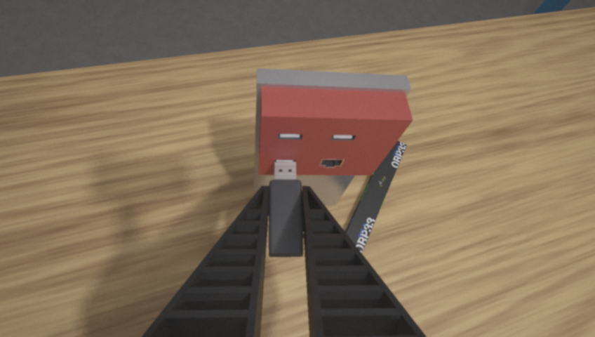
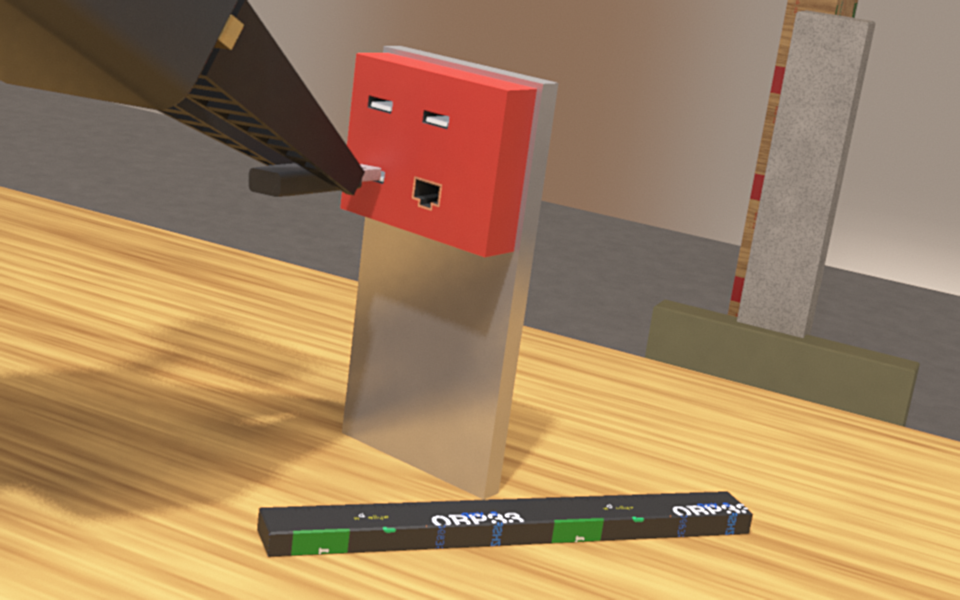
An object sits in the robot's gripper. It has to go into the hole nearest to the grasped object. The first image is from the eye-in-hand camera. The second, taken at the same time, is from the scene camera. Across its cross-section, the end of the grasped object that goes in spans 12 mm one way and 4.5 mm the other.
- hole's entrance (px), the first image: [284, 162]
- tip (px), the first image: [285, 163]
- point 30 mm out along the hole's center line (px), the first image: [287, 211]
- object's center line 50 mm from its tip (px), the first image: [286, 252]
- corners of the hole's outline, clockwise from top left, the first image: [274, 160], [296, 160], [295, 164], [273, 164]
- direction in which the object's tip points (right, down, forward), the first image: [-0.03, -0.89, 0.46]
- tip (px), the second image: [370, 171]
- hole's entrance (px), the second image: [372, 174]
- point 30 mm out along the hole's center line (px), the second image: [315, 181]
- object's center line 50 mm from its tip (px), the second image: [267, 182]
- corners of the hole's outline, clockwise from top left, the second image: [361, 164], [384, 171], [383, 184], [359, 177]
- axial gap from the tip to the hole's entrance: 1 mm
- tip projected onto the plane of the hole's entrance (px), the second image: [372, 171]
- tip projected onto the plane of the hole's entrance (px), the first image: [285, 161]

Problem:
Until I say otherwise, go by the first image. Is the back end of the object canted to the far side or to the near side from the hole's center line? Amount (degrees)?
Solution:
0 deg

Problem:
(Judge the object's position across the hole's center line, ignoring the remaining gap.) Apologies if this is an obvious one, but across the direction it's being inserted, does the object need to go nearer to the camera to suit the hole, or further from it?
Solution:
further

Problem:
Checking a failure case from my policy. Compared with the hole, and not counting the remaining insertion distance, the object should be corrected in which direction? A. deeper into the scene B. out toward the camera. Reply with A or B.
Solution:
A

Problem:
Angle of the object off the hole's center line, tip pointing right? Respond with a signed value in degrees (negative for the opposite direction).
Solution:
+2

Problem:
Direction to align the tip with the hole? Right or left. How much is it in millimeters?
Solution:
0 mm

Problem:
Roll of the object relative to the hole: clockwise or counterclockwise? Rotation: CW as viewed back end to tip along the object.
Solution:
counterclockwise

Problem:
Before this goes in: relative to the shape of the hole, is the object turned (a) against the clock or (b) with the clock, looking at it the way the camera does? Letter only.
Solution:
a

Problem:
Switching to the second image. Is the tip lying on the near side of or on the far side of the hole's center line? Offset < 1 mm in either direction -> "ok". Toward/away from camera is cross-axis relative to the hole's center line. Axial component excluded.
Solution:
ok
